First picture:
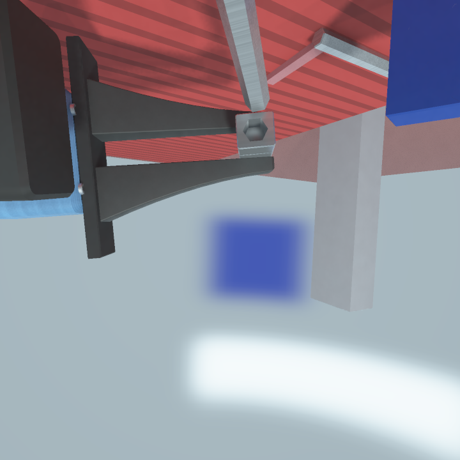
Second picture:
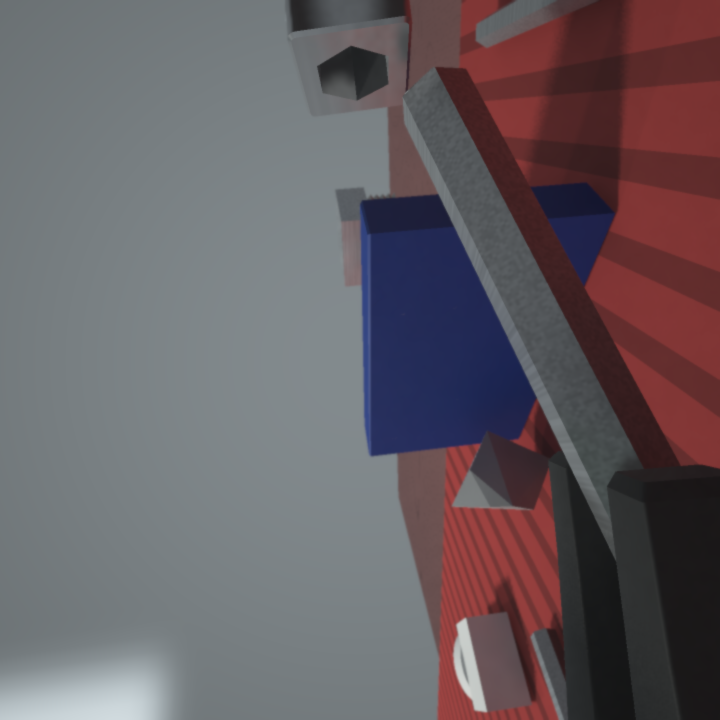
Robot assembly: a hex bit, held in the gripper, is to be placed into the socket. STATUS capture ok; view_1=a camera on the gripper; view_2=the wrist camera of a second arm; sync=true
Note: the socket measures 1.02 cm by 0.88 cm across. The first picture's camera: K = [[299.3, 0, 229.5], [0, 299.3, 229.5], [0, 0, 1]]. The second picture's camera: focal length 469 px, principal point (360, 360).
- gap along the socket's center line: 3 mm
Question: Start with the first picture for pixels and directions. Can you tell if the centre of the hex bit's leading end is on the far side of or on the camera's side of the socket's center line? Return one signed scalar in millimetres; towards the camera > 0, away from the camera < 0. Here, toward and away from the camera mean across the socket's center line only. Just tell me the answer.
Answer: -10
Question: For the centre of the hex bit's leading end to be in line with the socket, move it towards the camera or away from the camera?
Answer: towards
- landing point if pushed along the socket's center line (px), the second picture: (429, 73)
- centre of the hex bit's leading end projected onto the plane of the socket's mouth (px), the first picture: (257, 105)
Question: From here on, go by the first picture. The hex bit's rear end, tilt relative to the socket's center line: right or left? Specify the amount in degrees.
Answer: left, 10 deg
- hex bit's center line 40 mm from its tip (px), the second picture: (576, 377)
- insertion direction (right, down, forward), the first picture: [0.07, -0.05, 1.00]
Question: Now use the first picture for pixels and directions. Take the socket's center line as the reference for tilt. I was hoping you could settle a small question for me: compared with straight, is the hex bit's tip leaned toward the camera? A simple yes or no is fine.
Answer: Yes
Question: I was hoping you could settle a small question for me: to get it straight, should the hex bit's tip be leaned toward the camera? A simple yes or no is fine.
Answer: No
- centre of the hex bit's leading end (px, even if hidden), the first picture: (257, 102)
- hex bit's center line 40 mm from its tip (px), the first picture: (237, 9)
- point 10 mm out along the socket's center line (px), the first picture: (255, 122)
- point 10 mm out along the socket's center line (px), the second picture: (362, 150)
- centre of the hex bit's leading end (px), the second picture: (432, 93)
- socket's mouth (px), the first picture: (255, 129)
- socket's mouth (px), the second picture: (354, 75)
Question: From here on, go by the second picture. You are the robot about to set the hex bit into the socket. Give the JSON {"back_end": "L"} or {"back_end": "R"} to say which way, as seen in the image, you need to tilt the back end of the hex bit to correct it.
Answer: {"back_end": "L"}
